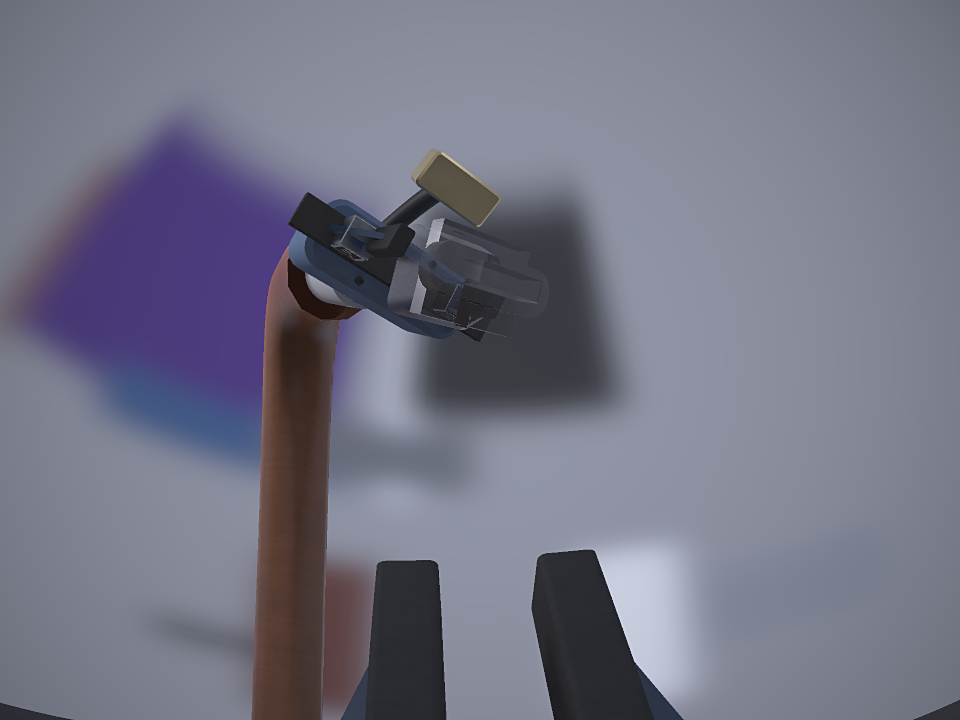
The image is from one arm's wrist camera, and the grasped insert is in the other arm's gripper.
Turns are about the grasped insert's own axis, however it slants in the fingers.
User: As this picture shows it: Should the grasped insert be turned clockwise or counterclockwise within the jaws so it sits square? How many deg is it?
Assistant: Clockwise, 15°
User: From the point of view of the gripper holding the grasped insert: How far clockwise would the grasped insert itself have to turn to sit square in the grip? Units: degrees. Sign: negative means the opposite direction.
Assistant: -15
